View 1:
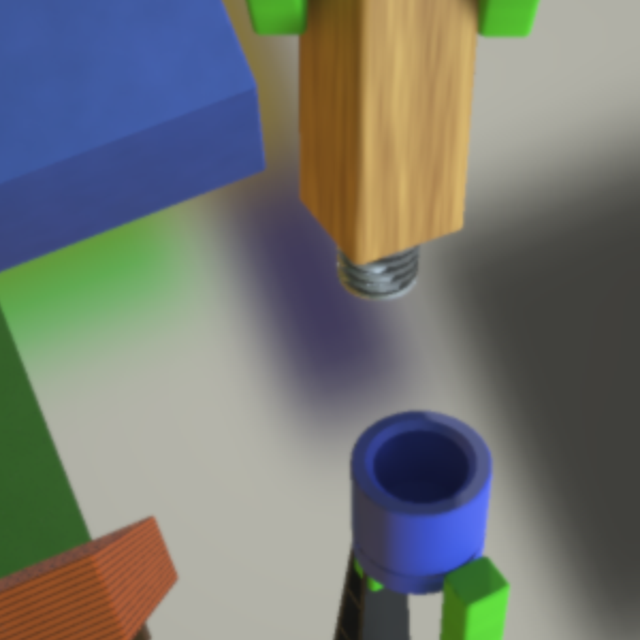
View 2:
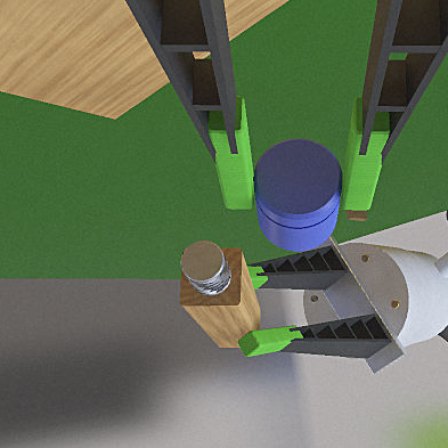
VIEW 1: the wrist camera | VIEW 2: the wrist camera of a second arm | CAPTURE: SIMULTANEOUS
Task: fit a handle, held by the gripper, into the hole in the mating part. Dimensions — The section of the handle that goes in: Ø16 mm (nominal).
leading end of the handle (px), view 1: [377, 274]
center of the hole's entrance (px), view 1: [421, 460]
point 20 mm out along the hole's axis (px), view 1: [424, 381]
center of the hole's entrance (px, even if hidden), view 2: [297, 214]
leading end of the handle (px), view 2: [202, 260]
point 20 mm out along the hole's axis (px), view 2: [297, 240]
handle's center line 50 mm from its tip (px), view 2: [226, 304]
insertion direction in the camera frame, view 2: [-0.02, -0.22, -0.98]
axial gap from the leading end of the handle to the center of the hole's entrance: 15.9 mm
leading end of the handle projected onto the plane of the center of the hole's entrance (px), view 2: [194, 241]
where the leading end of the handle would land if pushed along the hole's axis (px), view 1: [377, 335]

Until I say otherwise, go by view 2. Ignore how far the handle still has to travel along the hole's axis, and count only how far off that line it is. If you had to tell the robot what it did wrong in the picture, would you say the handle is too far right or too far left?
I'd say it's too far left.

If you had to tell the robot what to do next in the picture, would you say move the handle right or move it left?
I'd say move it right.

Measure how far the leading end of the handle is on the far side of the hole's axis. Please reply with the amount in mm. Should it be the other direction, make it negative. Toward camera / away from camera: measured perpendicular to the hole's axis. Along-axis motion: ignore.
-3.1

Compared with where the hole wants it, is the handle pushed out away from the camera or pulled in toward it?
Pulled in

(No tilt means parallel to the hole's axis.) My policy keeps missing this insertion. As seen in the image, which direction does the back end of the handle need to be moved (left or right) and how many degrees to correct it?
Left, 3 degrees

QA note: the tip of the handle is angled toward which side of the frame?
Left
